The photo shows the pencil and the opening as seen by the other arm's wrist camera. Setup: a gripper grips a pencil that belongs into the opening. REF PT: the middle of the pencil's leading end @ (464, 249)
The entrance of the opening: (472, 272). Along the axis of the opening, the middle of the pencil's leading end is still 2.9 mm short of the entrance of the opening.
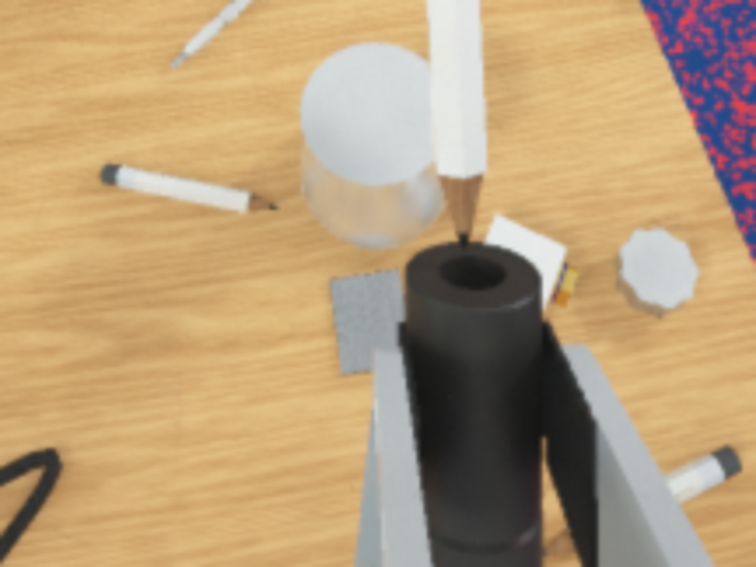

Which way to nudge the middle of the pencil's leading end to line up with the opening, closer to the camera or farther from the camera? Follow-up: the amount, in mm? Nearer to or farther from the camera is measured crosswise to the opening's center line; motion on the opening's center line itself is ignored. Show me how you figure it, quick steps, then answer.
Leading end at (464, 249), opening at (472, 272)
Gap along the axis ≈ 2.9 mm
Pushed straight in, it lands at (464, 265)
Its miss has a component of 6.1 px farther from the camera
Scale that way ≈ 2.93 px/mm
Offset = 6.1 / 2.93 = 2.1 mm
Answer: Closer, 2.1 mm

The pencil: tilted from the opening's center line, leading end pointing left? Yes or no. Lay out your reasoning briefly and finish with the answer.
Leading end at (464, 249)
30 mm back along its center line: (455, 75)
If it were straight, that would be at (463, 76)
The difference has a component of 7.5 px left
At about 5.94 px/mm, that's 7.5 / 5.94 = 1.3 mm
Its rear end leans asin(1.3 / 30) = 2° that way, so its leading end points right
Answer: No

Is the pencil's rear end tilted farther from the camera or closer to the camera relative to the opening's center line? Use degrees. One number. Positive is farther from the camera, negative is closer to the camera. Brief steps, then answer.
If it were straight, the pencil would be seen about 64° from end-on
It's seen about 65° from end-on
Its rear end leans 65 - 64 = 1° farther from the camera, so its leading end points closer to the camera
Answer: +1
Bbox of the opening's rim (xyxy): [438, 256, 506, 289]
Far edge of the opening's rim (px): (472, 256)
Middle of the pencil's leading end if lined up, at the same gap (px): (472, 255)
